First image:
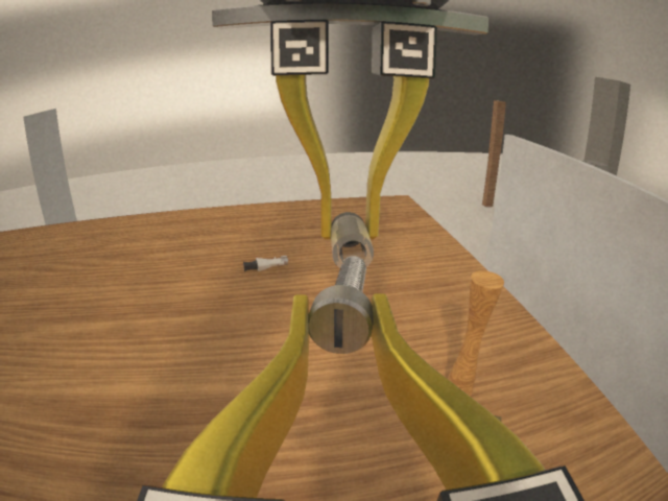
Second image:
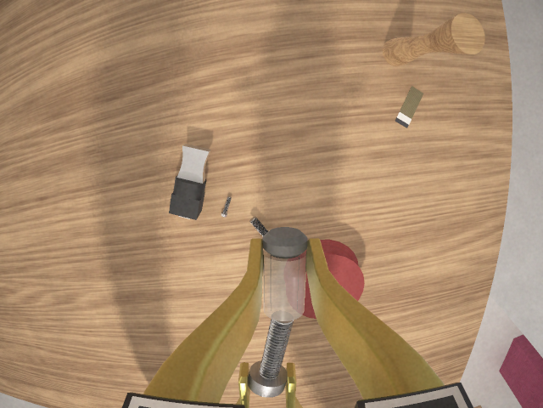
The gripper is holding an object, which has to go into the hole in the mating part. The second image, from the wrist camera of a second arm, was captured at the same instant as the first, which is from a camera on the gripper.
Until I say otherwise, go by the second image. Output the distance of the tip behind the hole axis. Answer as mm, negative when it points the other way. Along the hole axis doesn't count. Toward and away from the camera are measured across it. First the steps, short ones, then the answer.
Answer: The second image: tip at [283, 316], hole at [283, 309]
The first image: tip at [353, 267], hole at [353, 253]
Let g be the gap along the axis, d the offset away from the second image's camera, and s the offset to the right in the second image
s ≈ -0.2 mm
In the second image it looks 2.6 mm out along the axis: 0.83 g - 0.56 d = 2.6
In the first image it looks 4.2 mm out along the axis: 0.38 g + 0.91 d + 0.15 s = 4.2
Solving: g = 4.9 mm, d = 2.6 mm
Answer: 2.6

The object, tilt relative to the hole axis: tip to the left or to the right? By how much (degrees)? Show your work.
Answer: Tip at [283, 316]
30 mm back along its center line: [268, 375]
If it were straight, that would be at [281, 376]
The difference has a component of 13.3 px to the left
At about 2.54 px/mm, that's 13.3 / 2.54 = 5.2 mm
Its rear end leans asin(5.2 / 30) = 10° that way, so its tip points to the right
Answer: Right, 10°
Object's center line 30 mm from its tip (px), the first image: [341, 316]
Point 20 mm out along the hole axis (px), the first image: [358, 281]
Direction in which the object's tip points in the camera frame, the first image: [0.14, -0.36, 0.92]
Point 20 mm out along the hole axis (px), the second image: [282, 353]
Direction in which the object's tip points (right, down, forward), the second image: [0.17, -0.95, -0.25]
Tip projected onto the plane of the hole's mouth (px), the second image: [283, 305]
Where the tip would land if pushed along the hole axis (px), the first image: [352, 261]

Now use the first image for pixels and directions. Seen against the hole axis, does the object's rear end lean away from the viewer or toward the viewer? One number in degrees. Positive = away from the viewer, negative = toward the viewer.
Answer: -3

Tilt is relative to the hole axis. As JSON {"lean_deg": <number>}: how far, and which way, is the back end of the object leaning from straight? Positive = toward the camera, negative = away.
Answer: {"lean_deg": 3}
